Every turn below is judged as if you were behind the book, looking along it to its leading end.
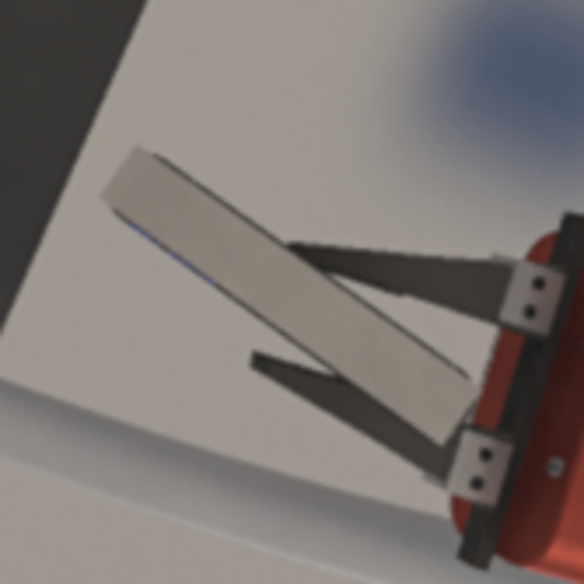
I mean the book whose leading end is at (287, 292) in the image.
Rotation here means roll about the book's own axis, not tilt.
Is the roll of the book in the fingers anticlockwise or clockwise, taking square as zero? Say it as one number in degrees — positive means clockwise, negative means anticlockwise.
-17

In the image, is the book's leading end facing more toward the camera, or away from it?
toward

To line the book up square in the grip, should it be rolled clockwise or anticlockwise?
clockwise
